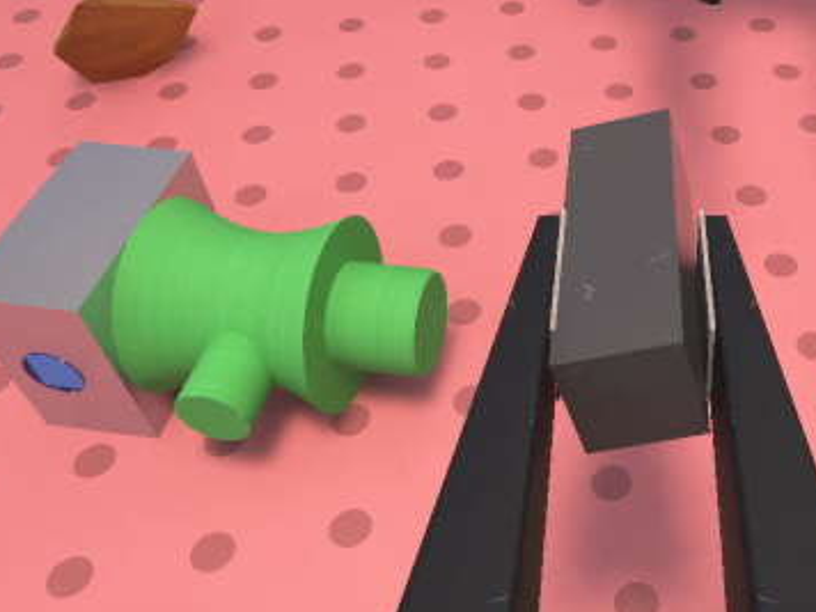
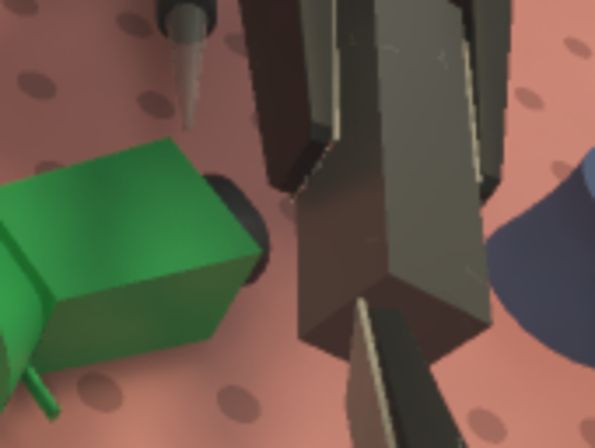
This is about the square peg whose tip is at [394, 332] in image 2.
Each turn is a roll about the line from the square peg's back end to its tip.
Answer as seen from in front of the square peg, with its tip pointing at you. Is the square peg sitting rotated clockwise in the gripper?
Yes
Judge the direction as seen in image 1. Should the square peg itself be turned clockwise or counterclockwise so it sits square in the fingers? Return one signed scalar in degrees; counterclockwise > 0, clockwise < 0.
-14.1
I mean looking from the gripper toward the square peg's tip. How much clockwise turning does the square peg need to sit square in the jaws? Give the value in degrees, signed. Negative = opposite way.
14.1
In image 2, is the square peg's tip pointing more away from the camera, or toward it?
Toward
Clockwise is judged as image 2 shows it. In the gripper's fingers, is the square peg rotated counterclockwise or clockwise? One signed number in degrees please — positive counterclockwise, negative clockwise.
-14.1
